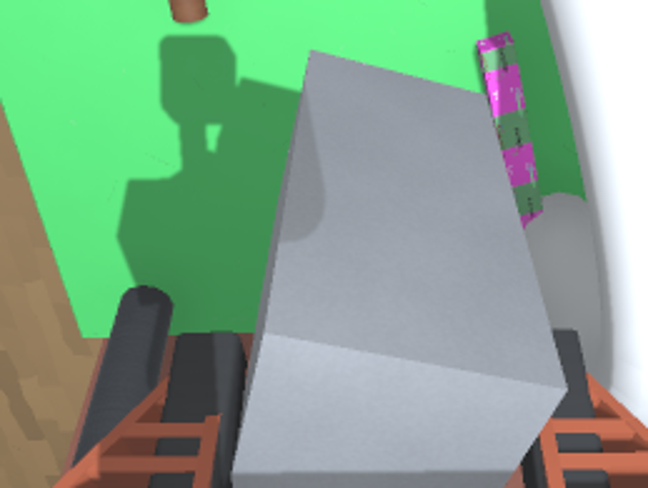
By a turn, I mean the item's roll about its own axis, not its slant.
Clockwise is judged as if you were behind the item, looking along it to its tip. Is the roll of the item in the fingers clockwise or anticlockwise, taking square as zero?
clockwise
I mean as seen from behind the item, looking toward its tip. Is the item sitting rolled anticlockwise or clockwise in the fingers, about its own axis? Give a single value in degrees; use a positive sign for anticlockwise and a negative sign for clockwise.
-16
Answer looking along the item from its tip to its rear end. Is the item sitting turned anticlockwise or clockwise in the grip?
anticlockwise
